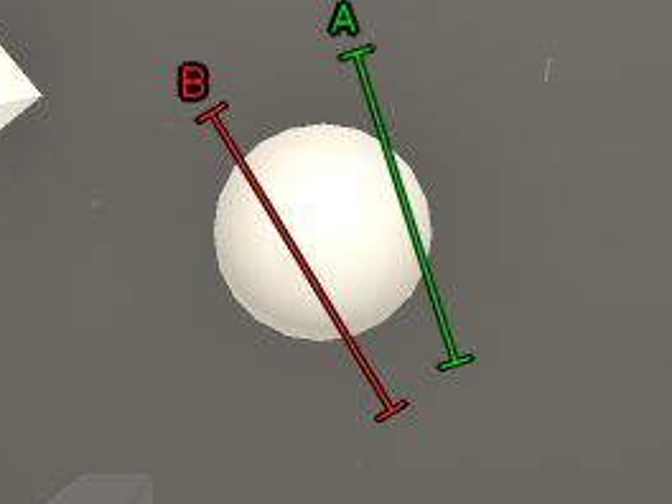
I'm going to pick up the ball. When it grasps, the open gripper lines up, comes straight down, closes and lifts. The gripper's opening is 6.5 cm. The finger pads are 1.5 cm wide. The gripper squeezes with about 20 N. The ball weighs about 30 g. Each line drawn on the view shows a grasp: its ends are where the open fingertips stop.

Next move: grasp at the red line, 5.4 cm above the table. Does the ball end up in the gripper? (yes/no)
no
